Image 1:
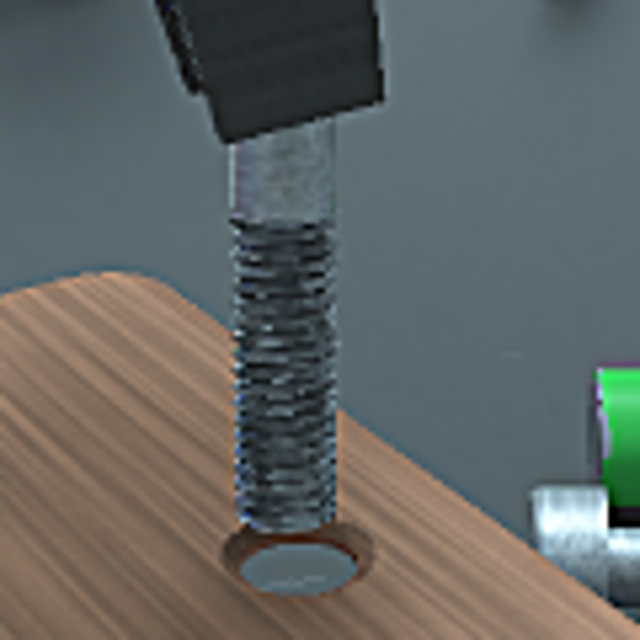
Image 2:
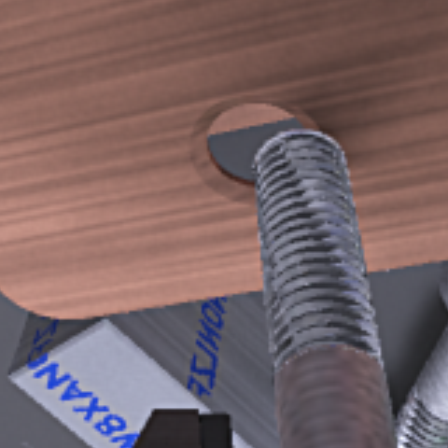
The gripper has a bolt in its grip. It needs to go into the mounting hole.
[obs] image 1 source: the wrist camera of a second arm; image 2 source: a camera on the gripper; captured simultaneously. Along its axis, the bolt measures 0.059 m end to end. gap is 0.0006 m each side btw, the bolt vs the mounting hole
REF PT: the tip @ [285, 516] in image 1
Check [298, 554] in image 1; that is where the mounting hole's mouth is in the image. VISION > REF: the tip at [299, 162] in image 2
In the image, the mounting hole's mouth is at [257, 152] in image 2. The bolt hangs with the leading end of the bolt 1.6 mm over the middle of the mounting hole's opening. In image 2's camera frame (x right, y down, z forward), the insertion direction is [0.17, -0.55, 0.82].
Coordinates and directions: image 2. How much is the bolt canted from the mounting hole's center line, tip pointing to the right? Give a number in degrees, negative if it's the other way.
-9
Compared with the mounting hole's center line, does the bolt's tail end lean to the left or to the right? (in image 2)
Right
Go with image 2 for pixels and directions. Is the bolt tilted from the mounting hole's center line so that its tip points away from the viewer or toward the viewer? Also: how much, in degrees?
2° toward
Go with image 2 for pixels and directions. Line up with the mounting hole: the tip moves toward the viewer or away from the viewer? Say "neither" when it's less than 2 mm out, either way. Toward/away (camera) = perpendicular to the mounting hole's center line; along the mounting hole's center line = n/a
neither
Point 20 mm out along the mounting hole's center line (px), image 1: [293, 363]
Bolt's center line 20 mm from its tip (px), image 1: [284, 314]
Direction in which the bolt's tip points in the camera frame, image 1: [0.00, 0.93, 0.36]
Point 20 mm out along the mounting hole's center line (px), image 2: [238, 276]
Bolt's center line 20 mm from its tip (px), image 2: [318, 299]
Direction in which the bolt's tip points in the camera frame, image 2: [0.02, -0.59, 0.80]
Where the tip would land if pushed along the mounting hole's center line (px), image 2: [299, 153]
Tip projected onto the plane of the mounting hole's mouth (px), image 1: [286, 530]
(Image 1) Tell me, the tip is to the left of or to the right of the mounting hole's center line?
Left
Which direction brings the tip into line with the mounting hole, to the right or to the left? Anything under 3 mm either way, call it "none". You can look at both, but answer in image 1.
none
